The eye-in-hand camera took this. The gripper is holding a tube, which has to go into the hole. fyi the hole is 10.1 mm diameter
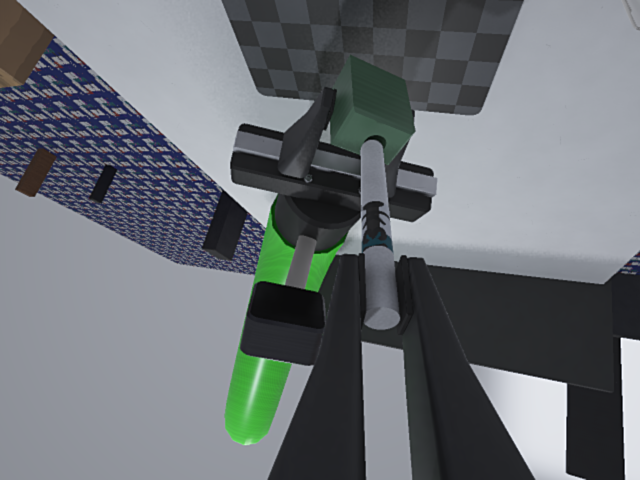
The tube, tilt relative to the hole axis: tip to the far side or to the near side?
far side
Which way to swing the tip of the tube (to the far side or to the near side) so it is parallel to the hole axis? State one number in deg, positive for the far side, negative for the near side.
-13.5
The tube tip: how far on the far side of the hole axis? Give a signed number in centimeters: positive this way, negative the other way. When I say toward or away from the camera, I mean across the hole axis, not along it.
-0.52
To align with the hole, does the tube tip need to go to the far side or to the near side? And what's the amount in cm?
0.52 cm to the far side
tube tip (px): (371, 149)
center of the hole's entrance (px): (374, 144)
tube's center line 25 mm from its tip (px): (373, 182)
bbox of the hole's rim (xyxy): [363, 135, 386, 153]
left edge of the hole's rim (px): (363, 145)
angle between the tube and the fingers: 11.1°
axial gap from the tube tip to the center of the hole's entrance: 0.86 cm
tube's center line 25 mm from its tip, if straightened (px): (376, 193)
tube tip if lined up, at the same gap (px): (376, 157)
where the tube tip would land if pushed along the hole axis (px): (370, 135)
